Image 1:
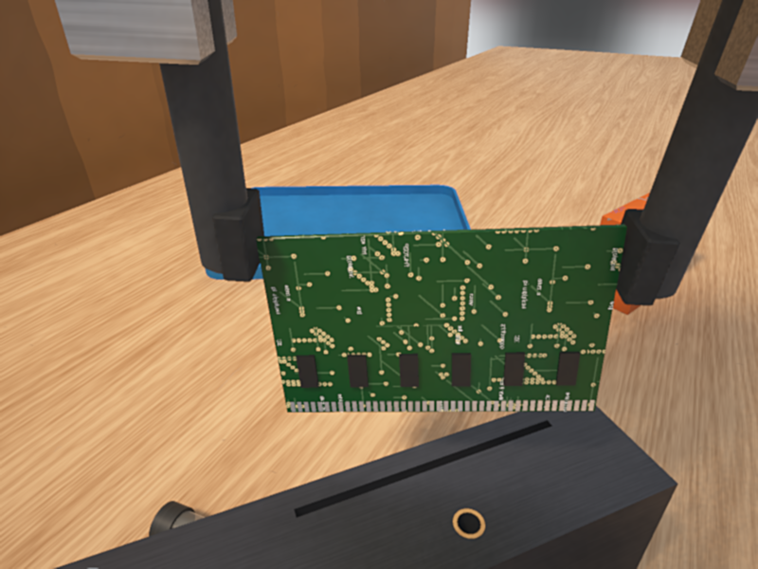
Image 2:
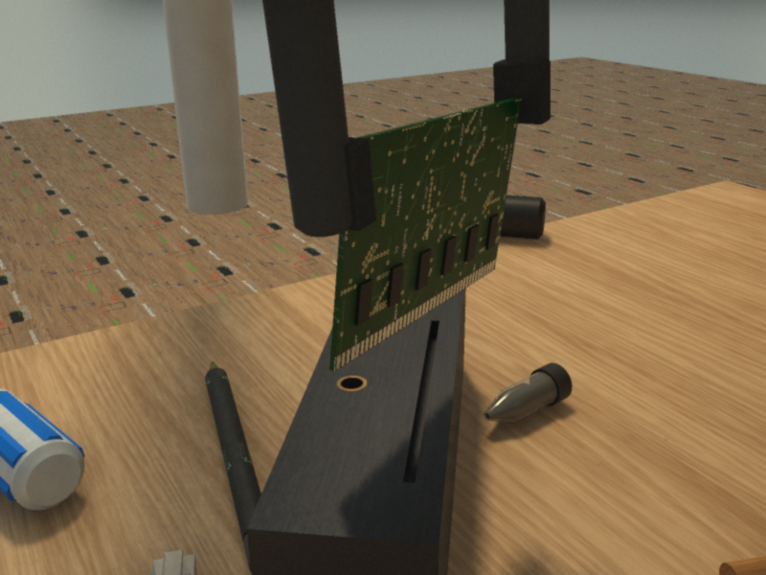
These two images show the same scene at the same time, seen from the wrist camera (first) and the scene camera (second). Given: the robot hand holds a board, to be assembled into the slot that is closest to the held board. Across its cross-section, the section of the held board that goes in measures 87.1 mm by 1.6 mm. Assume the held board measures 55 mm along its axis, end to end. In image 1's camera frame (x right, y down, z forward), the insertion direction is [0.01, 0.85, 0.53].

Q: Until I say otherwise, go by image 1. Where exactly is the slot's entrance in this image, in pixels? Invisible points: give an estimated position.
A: (433, 464)

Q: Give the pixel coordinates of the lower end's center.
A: (437, 410)

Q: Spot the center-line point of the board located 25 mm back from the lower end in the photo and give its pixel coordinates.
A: (436, 336)

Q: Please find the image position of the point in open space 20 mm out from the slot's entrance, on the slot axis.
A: (437, 419)

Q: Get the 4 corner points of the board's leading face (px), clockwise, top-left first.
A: (295, 409), (585, 407), (587, 411), (294, 412)

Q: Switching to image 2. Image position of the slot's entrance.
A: (424, 387)

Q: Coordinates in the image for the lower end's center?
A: (424, 312)

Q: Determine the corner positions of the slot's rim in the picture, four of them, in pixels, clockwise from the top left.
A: (430, 321), (439, 321), (415, 480), (403, 479)

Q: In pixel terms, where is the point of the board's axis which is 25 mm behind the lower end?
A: (435, 227)

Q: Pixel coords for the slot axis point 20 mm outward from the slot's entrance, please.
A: (424, 325)

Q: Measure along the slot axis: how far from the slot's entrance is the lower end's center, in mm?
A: 23.8 mm

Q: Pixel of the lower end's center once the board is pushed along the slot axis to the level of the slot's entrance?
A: (424, 386)

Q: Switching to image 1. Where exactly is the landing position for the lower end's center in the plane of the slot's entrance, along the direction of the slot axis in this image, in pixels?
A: (432, 464)

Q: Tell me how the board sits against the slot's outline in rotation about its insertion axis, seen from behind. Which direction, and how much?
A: Clockwise, 25 degrees

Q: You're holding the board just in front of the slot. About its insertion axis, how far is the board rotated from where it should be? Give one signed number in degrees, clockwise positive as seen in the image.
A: +25°

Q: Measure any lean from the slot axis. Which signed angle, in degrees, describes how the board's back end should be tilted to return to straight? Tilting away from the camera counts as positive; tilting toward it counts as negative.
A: -5°

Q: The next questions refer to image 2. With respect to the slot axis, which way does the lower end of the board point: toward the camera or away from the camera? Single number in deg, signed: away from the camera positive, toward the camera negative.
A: 0
